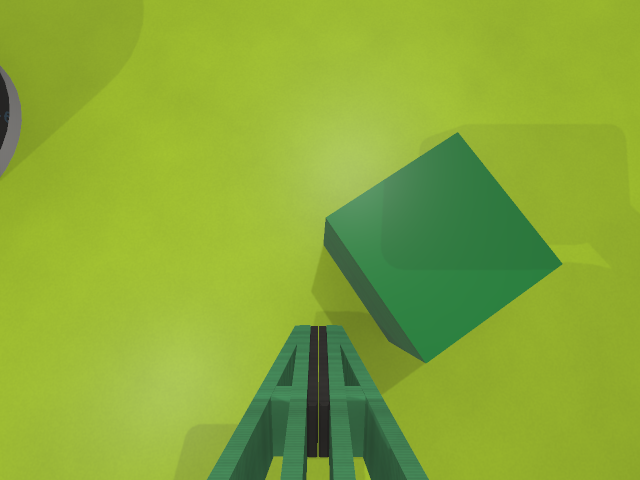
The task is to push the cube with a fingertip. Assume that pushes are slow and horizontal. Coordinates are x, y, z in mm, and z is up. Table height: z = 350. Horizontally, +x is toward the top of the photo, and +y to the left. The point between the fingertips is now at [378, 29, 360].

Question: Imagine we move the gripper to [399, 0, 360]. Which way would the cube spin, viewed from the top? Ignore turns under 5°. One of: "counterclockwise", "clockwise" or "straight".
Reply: counterclockwise
